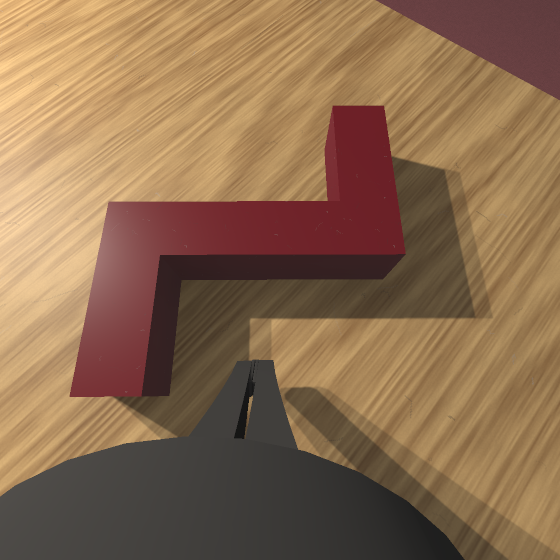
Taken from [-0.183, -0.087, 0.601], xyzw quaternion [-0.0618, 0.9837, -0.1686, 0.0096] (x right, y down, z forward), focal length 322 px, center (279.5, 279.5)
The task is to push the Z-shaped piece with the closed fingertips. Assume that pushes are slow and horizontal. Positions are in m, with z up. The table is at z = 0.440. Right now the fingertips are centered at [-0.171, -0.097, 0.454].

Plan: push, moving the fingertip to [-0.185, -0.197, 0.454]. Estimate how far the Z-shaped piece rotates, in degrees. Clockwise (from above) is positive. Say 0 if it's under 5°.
-17

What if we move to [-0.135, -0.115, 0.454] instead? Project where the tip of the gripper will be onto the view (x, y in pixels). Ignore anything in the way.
[183, 316]

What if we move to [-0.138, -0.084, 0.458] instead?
[173, 388]
